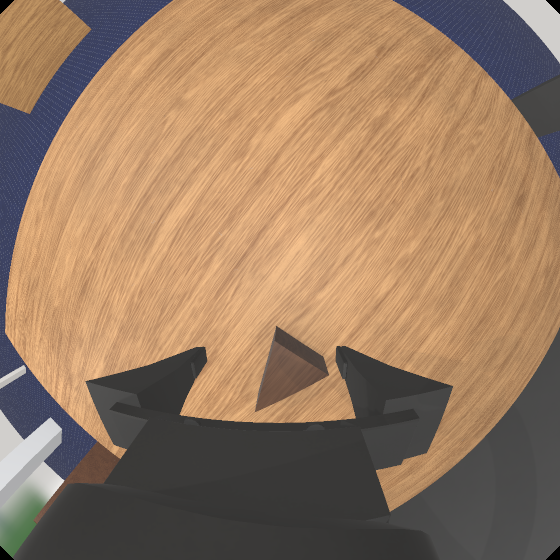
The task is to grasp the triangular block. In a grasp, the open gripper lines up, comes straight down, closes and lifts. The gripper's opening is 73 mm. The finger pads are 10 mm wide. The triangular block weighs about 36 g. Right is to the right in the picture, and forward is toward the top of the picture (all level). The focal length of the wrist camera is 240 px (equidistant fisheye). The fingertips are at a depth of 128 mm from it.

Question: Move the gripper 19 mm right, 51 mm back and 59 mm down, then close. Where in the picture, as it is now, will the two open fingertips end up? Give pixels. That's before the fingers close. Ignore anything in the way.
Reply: [254, 376] and [339, 374]

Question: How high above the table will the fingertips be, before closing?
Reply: 20 mm

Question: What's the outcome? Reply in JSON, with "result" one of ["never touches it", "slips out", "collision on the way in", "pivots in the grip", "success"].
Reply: {"result": "success"}
